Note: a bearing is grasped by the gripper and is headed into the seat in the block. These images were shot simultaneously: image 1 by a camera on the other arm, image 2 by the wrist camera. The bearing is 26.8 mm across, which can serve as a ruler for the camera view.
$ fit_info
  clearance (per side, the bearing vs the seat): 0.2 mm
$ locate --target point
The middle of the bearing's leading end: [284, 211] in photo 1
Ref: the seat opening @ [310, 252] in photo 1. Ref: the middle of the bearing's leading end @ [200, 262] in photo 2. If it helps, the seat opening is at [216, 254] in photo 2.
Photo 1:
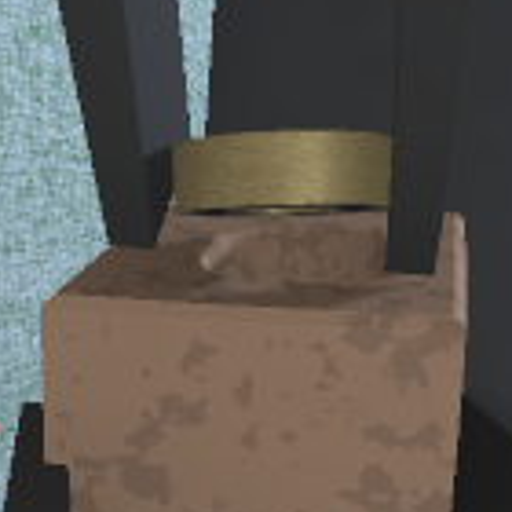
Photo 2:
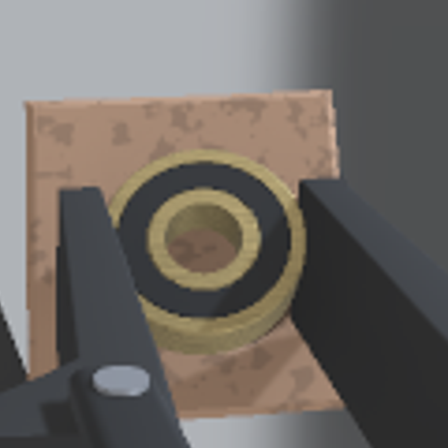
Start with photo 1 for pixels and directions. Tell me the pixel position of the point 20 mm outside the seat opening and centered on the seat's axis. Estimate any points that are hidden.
[311, 89]

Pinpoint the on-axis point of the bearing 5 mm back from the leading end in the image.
[283, 169]

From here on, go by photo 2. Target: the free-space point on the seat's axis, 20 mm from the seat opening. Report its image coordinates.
[239, 231]

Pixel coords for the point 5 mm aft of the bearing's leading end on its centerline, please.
[202, 247]

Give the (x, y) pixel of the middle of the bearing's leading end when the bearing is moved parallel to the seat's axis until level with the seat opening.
[195, 267]

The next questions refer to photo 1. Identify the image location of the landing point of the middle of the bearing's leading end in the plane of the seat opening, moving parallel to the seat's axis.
[284, 255]

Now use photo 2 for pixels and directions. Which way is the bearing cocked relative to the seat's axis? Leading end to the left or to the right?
Right

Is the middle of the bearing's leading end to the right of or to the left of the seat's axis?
Left

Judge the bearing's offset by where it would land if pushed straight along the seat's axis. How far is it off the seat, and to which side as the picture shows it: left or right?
3 mm to the left

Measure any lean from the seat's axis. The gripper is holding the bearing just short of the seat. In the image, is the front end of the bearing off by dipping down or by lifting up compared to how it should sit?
down

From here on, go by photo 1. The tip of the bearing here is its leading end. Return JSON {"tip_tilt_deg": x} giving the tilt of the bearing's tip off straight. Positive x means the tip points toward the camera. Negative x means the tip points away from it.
{"tip_tilt_deg": 17}

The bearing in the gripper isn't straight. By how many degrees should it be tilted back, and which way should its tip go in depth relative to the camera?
17°, tip away from the camera
